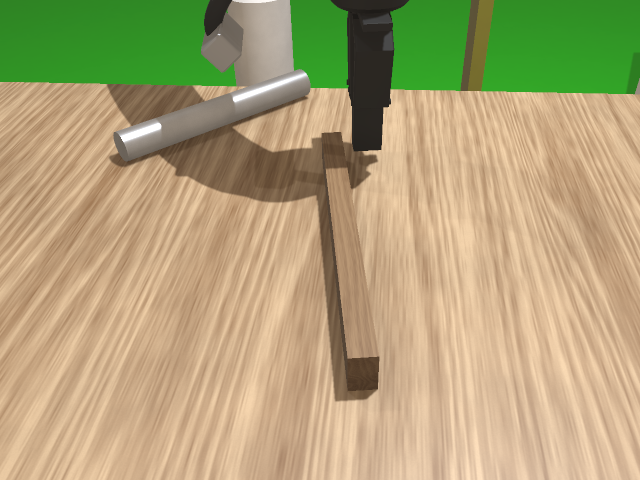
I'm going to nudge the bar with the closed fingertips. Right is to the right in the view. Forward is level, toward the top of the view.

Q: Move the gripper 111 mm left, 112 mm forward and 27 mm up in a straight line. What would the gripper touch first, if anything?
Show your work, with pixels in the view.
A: Path of the gripper's tip: (366, 147) to (245, 68)
Height above the table: 11 mm to 38 mm
Nothing is in the way.
Answer: Nothing
